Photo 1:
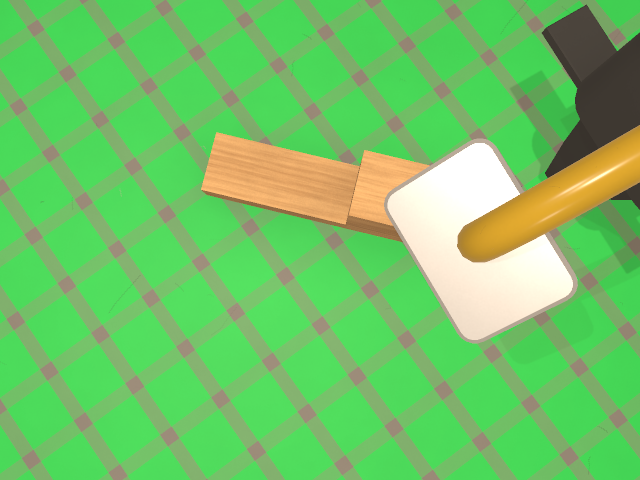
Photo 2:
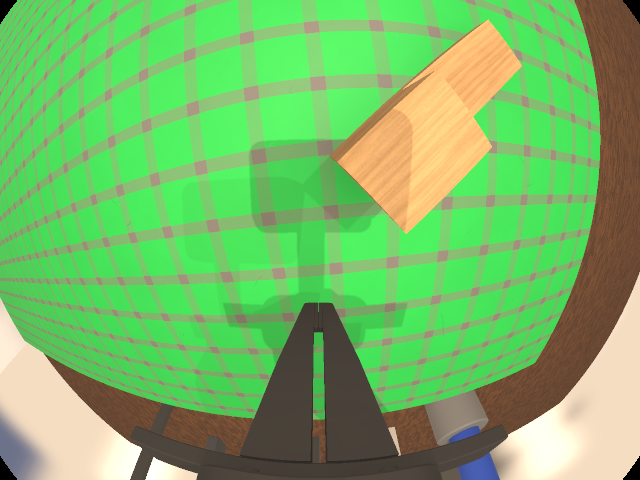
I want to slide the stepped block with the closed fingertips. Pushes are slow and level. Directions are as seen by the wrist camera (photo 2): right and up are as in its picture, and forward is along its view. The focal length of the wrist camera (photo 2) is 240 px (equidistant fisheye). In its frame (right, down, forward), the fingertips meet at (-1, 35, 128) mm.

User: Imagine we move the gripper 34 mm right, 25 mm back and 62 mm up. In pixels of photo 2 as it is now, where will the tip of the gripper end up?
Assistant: (393, 180)

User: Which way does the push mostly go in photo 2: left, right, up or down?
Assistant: up

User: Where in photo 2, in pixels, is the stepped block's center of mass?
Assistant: (427, 116)

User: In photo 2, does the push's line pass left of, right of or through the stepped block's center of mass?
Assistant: Through it

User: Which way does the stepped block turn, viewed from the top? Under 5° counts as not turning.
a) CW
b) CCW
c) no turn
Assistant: c
